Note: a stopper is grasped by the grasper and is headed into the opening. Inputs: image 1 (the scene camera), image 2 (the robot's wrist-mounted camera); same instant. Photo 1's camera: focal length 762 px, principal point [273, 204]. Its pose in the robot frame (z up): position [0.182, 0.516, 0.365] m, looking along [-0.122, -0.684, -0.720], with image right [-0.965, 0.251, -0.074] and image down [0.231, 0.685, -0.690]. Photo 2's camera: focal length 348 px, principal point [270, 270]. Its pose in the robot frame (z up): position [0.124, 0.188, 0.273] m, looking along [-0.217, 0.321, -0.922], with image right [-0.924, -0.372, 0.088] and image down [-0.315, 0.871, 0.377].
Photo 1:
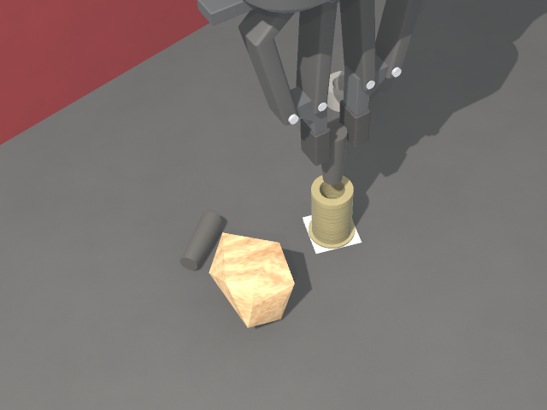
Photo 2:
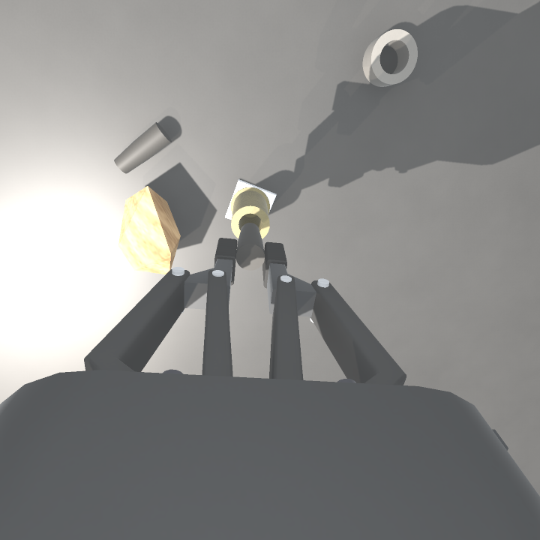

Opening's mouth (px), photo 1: [332, 189]
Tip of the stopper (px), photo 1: [332, 177]
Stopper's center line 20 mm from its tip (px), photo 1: [332, 151]
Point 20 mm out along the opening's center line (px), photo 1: [332, 164]
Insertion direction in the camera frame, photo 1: [0.05, 0.62, 0.78]
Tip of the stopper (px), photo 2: [250, 231]
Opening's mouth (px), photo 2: [250, 224]
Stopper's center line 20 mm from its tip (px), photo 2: [250, 245]
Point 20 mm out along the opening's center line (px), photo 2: [250, 237]
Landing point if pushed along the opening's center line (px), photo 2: [250, 225]
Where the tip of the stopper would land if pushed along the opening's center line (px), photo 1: [332, 189]

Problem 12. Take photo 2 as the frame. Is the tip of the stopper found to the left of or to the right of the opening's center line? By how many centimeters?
0.0 cm

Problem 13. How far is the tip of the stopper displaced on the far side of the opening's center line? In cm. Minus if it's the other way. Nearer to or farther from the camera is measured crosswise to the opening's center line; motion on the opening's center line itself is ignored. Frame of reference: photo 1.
0.0
